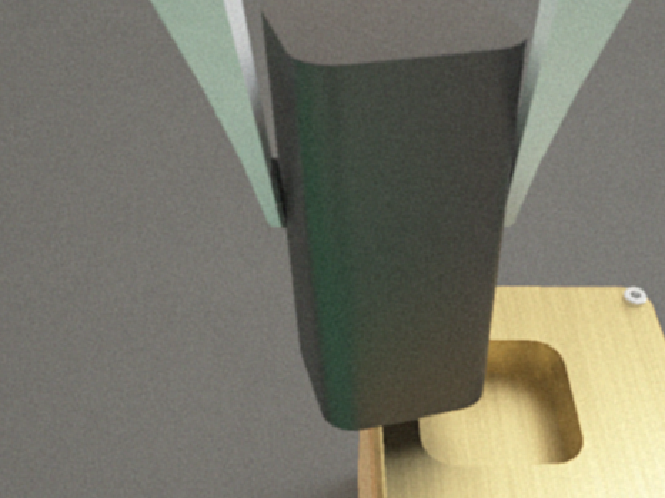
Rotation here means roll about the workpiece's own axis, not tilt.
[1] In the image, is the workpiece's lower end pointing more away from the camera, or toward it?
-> away
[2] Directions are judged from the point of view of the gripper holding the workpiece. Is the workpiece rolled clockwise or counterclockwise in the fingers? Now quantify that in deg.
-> 17° counterclockwise
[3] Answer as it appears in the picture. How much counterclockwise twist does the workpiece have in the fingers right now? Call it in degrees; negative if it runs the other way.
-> +17
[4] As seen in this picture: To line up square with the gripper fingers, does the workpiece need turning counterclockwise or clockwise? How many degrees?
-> 17° clockwise
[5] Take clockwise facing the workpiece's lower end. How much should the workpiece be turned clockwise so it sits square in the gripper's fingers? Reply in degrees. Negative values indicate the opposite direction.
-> -17
